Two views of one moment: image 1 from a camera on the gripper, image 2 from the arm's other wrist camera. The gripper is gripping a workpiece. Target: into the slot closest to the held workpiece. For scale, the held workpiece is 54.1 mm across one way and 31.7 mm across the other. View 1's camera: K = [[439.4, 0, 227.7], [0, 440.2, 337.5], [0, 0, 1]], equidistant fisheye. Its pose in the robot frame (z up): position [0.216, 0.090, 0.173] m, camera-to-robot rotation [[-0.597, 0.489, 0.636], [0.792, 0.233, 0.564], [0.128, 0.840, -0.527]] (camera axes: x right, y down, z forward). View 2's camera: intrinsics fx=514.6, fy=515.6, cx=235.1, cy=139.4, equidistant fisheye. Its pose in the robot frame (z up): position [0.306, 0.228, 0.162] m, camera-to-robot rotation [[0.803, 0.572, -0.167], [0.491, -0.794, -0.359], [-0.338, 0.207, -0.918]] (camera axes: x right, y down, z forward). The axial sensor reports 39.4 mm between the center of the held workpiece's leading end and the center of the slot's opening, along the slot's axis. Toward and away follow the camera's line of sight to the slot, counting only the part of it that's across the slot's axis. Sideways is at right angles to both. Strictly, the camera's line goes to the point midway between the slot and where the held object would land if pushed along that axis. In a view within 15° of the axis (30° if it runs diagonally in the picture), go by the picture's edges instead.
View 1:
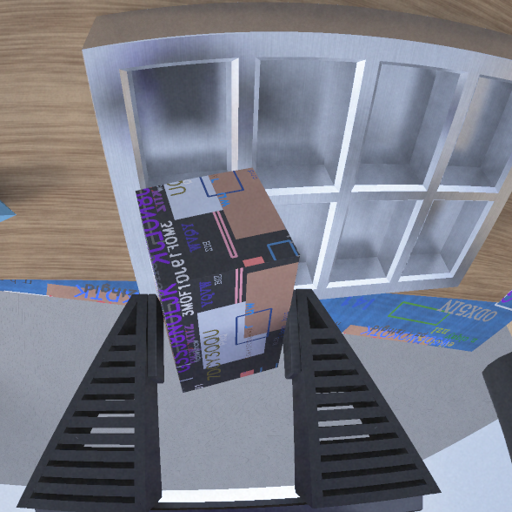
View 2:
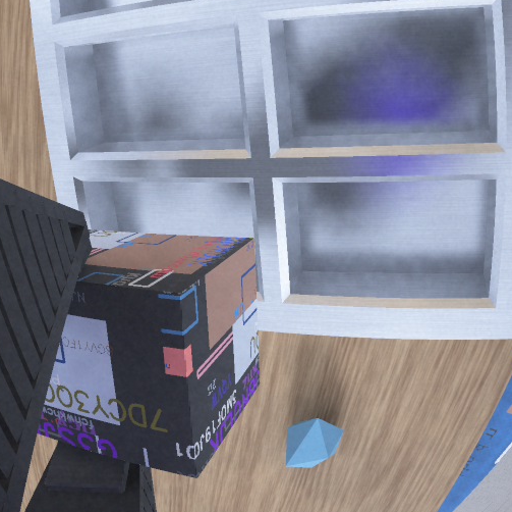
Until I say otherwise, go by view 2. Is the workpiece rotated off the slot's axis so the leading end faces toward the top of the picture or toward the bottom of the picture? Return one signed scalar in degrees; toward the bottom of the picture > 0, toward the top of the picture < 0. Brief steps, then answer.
Leading end at [138, 302]
20 mm back along its center line: [86, 336]
If it were straight, that would be at [87, 350]
The difference has a component of 11.9 px toward the top of the picture
At about 5.34 px/mm, that's 11.9 / 5.34 = 2.2 mm
Its rear end leans asin(2.2 / 20) = 6° that way, so its leading end points toward the bottom of the picture
=> 6
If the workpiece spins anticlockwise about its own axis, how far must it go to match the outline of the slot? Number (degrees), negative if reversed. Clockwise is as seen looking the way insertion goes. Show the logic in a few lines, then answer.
Across its leading end, its midline runs from [132, 232] to [145, 366]
Matched to the slot, that would run from [132, 232] to [145, 366]
So it's rolled about 0°
=> 0
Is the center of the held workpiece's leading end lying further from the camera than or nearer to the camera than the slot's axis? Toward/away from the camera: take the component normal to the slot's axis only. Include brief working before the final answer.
View 2: leading end at [138, 302], slot at [162, 237]
View 1: leading end at [200, 246], slot at [185, 139]
Let g be the gap along the axis, d the offset away from view 2's camera, and s the offset downward in view 2
s ≈ 8.3 mm
In view 2 it looks 13.3 mm out along the axis: 0.59 g + 0.81 d - 0.04 s = 13.3
In view 1 it looks 33.2 mm out along the axis: 0.53 g - 0.67 d + 0.52 s = 33.2
Solving: g = 39.4 mm, d = -11.9 mm
=> Nearer
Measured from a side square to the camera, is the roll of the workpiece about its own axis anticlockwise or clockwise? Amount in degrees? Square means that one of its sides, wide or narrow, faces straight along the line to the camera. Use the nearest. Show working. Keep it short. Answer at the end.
Across its leading end, its midline runs from [132, 232] to [145, 366]
Square to the camera, that would run from [99, 242] to [179, 362]
So it's rolled about 34° clockwise
=> 34° clockwise
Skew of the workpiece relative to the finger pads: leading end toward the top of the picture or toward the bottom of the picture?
Down
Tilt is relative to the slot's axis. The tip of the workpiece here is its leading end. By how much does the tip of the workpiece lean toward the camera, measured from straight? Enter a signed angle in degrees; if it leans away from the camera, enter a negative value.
-7°
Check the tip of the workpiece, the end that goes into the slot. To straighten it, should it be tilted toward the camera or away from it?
Toward the camera
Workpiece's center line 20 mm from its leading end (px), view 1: [217, 297]
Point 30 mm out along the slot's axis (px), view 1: [190, 191]
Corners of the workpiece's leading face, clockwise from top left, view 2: [37, 225], [254, 237], [259, 383], [52, 347]
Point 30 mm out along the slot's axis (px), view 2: [107, 281]
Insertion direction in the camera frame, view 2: [0.34, -0.21, 0.92]
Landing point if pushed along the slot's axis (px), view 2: [207, 236]
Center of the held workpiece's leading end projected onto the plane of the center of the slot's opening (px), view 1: [191, 171]
